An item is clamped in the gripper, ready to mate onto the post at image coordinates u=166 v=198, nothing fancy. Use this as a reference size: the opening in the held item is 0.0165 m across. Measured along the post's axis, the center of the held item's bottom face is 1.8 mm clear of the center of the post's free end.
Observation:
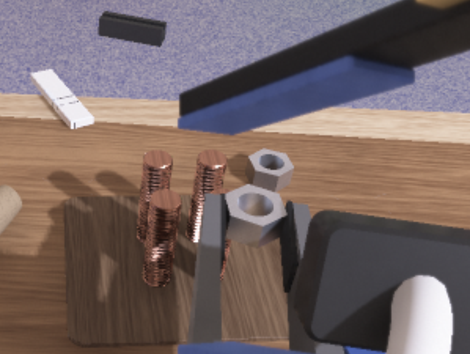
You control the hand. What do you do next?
Shift the item 41.0 mm to the left and 12.6 mm further from the camera. Then slide it straight on.

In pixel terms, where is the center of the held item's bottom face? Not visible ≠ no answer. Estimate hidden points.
[249, 227]

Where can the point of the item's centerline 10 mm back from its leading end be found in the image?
[253, 210]

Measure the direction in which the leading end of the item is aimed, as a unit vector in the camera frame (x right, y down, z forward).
[-0.06, 0.71, 0.70]

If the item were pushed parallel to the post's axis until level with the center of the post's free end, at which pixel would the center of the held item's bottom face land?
[249, 230]

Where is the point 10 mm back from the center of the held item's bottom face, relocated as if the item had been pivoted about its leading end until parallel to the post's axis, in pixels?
[253, 210]

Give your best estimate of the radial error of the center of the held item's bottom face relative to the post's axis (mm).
42.9
